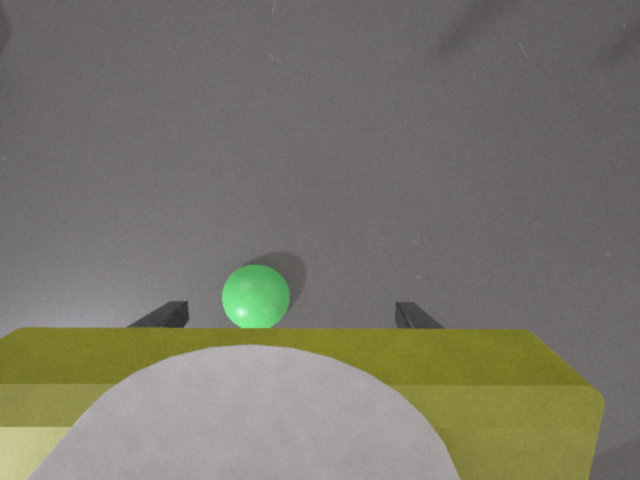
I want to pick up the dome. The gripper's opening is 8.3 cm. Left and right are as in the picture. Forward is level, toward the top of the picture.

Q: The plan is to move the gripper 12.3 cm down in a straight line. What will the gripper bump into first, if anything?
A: The table
